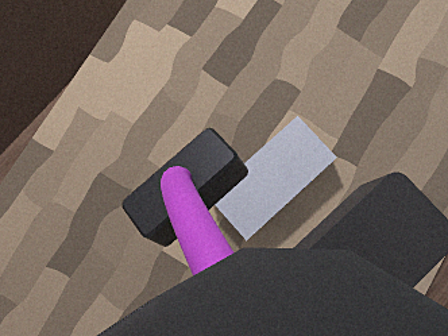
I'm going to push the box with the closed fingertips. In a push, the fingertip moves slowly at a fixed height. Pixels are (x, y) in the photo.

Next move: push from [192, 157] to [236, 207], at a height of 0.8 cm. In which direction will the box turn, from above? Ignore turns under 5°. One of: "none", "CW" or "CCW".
CCW
